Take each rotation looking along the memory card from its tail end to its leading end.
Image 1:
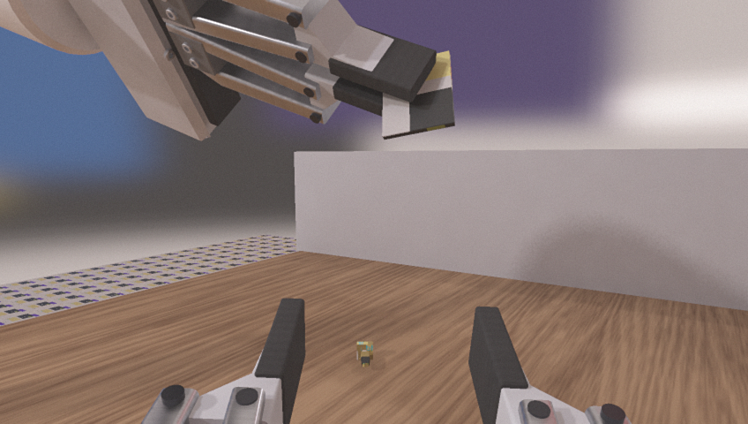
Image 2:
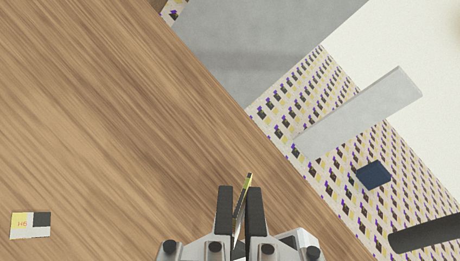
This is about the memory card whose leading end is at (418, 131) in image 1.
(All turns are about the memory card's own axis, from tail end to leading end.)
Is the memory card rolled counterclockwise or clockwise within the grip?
clockwise
